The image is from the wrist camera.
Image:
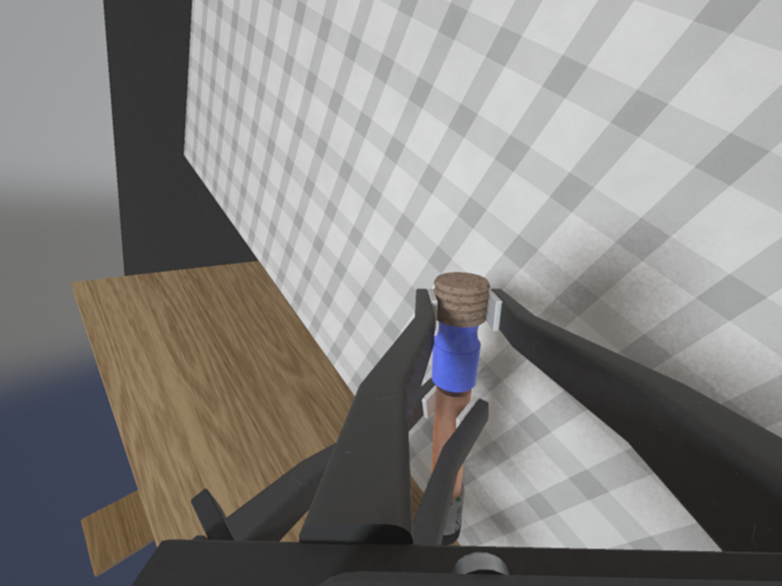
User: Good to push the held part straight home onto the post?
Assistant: Yes. It's lined up and straight, so push it straight on.
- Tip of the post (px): [453, 385]
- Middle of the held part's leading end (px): [453, 377]
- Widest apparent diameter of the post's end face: 36 px
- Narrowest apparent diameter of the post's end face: 22 px
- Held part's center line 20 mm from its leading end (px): [456, 338]
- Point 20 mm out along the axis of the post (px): [457, 346]
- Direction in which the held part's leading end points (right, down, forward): [0.01, 0.93, 0.37]
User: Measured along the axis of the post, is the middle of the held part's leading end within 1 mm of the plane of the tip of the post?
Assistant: No
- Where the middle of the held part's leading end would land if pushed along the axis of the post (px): [453, 385]
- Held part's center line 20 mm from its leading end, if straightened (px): [456, 338]
